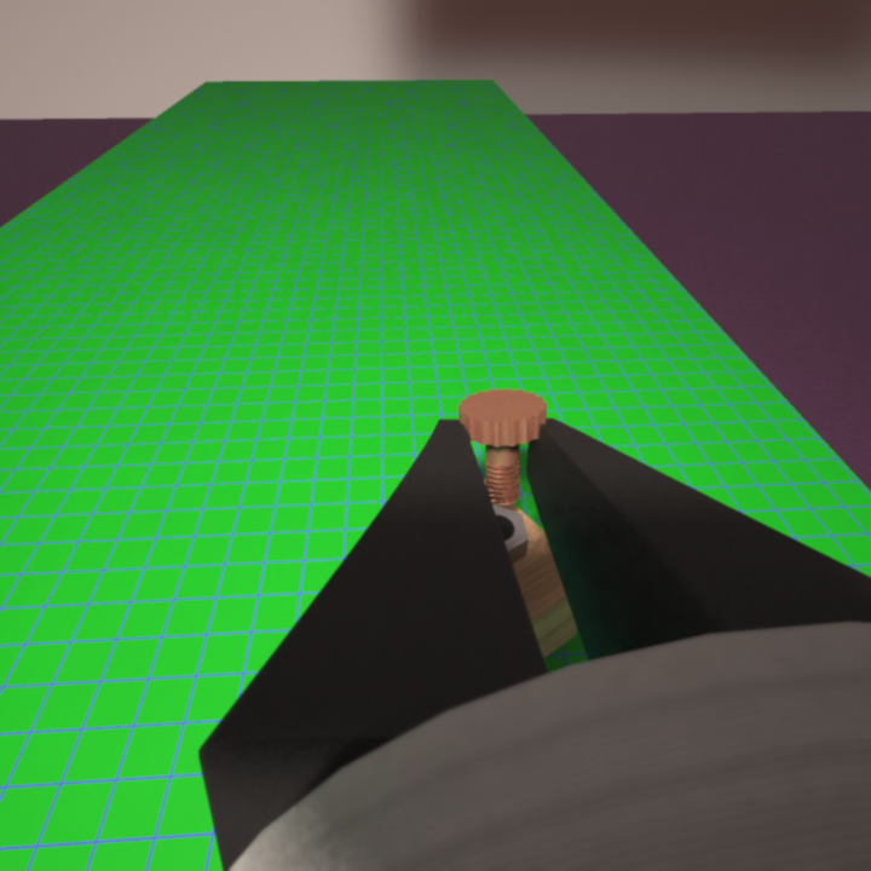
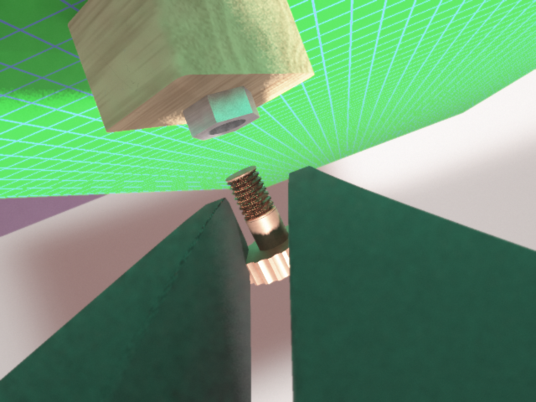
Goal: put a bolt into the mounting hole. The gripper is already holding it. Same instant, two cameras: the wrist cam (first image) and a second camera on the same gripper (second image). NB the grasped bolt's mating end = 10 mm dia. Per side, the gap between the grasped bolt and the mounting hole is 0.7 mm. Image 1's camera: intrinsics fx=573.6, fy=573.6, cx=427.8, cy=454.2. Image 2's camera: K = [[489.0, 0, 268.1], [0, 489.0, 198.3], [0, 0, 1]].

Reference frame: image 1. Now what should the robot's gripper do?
Swing the bolt's tail end 6.5° right and 12.8° closer to the camera, pivoting on its tip. Shift the bolt 1 mm left. Then push it straight in.
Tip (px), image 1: (503, 497)
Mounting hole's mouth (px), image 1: (496, 527)
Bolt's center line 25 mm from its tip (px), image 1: (502, 420)
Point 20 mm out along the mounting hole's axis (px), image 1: (501, 481)
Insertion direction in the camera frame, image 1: [0.00, 0.76, 0.65]
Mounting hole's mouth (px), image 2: (227, 127)
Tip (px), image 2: (240, 172)
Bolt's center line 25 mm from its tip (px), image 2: (277, 248)
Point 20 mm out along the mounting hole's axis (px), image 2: (251, 193)
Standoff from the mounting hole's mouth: 13 mm
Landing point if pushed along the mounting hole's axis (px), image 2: (224, 128)
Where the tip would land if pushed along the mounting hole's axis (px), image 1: (499, 527)

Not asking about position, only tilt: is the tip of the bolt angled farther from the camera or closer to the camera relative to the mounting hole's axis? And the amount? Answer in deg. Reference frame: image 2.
Closer, 13.1°

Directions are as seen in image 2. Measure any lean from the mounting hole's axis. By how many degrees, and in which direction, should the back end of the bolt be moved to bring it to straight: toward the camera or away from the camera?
13.1°, toward the camera

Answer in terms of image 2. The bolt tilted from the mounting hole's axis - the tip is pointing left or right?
Left
